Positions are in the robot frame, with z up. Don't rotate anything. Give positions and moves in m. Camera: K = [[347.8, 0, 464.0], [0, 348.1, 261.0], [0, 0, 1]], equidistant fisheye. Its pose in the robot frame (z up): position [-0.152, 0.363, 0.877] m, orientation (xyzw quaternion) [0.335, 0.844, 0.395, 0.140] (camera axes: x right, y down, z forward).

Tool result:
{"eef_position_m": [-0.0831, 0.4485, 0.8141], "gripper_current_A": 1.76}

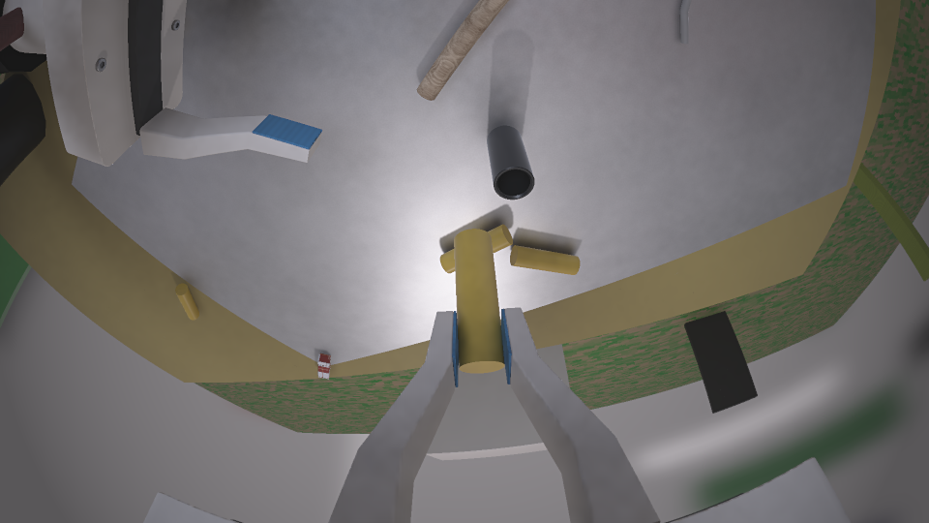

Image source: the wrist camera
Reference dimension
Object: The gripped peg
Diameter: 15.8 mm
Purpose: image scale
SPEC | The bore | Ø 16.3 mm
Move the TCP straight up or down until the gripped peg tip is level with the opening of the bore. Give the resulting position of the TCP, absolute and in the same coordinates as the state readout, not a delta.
[-0.0831, 0.4485, 0.7786]
